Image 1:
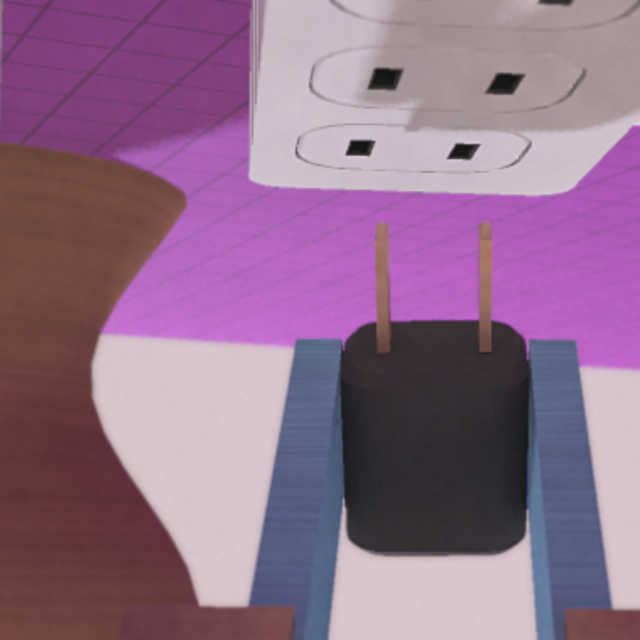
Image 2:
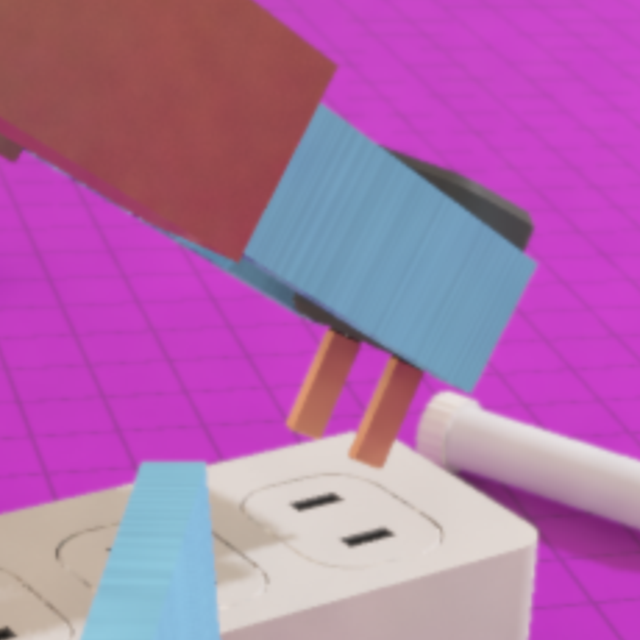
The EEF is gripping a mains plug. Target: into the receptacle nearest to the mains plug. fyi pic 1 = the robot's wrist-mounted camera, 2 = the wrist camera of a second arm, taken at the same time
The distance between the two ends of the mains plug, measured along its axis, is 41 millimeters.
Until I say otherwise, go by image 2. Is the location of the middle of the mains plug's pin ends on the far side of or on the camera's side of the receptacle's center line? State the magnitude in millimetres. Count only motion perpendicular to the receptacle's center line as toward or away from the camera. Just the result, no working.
far side, 2 mm
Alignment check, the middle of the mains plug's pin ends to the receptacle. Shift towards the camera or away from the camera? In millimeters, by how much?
towards, 2 mm
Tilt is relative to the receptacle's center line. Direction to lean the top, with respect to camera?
Toward the camera.
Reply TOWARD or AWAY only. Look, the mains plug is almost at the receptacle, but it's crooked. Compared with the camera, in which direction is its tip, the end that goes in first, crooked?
TOWARD
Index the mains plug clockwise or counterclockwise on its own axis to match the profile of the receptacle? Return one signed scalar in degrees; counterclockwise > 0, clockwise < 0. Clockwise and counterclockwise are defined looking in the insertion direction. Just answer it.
-8
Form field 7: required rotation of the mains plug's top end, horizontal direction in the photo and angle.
Left, 21°
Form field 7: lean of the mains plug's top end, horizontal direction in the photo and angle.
Right, 21°
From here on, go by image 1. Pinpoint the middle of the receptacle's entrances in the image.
(412, 149)
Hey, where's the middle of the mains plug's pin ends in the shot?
(433, 229)
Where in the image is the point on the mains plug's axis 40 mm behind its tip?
(436, 519)
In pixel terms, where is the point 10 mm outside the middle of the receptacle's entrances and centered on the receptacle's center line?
(411, 230)
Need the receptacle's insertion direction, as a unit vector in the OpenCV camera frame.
[0.01, -1.00, 0.07]
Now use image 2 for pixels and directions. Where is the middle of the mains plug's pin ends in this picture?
(332, 449)
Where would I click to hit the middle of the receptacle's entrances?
(341, 519)
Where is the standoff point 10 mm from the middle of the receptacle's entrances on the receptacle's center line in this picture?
(344, 454)
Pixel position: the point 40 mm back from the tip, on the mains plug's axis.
(448, 183)
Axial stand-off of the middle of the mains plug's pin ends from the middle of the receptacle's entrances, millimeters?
10 mm
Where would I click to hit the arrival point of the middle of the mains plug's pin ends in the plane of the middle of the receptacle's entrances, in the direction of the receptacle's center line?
(329, 512)
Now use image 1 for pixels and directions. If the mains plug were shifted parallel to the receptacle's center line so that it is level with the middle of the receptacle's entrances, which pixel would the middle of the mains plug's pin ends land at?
(433, 150)
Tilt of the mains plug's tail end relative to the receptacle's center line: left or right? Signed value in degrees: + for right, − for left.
1
